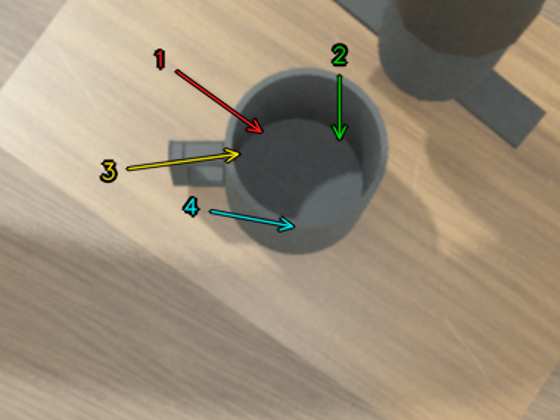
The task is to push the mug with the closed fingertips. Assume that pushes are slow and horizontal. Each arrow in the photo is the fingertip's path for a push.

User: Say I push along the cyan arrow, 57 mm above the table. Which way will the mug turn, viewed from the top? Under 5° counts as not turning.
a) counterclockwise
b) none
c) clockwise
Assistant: a
